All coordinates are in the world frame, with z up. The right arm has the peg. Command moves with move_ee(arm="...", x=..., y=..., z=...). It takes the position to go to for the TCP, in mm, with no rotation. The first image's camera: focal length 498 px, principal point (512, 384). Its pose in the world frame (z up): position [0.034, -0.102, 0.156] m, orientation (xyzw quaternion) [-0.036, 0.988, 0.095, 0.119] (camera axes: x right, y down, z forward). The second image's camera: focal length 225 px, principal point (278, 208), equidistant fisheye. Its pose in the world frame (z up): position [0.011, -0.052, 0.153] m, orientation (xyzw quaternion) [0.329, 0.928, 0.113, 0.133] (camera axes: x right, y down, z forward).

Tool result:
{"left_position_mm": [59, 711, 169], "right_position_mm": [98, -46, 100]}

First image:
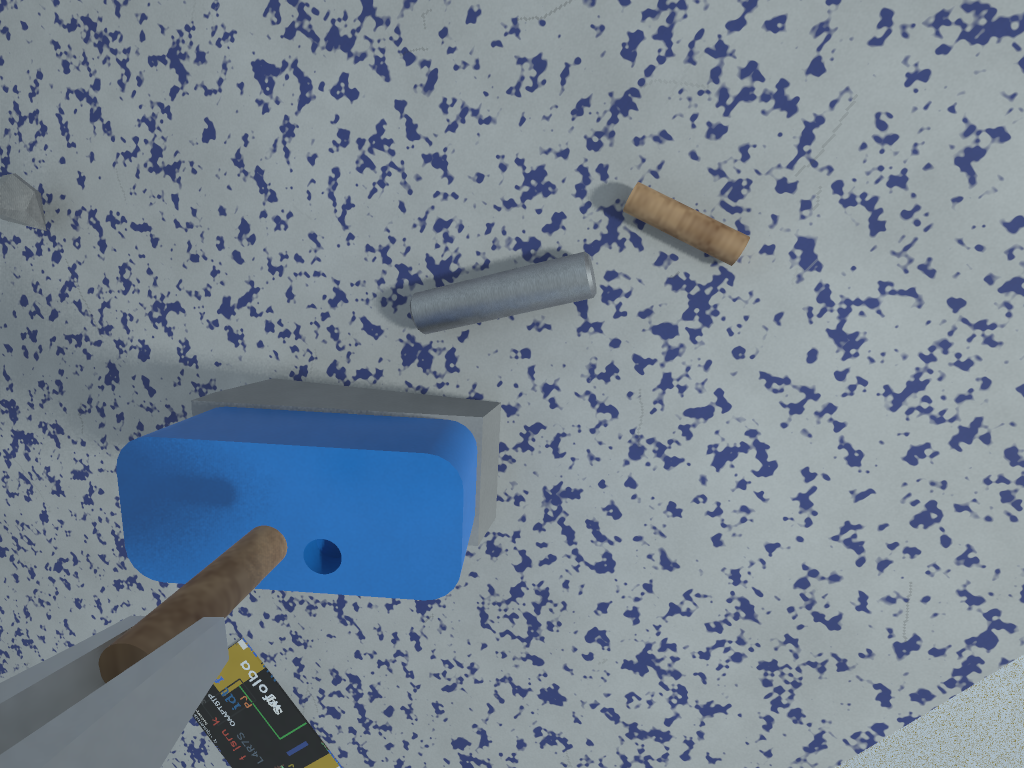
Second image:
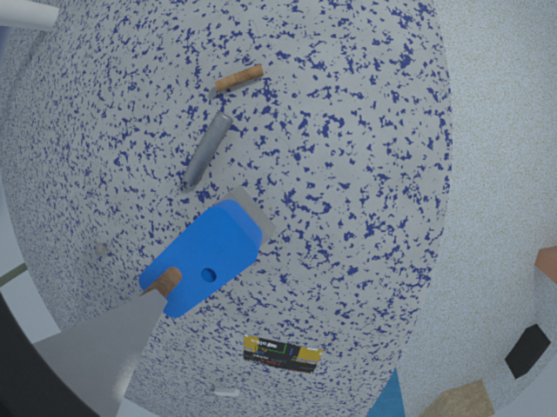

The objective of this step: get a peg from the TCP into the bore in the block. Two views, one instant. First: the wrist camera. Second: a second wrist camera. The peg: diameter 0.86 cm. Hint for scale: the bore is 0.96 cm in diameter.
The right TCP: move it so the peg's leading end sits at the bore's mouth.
move_ee(arm="right", x=100, y=-32, z=80)
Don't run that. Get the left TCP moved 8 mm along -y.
move_ee(arm="left", x=59, y=703, z=169)
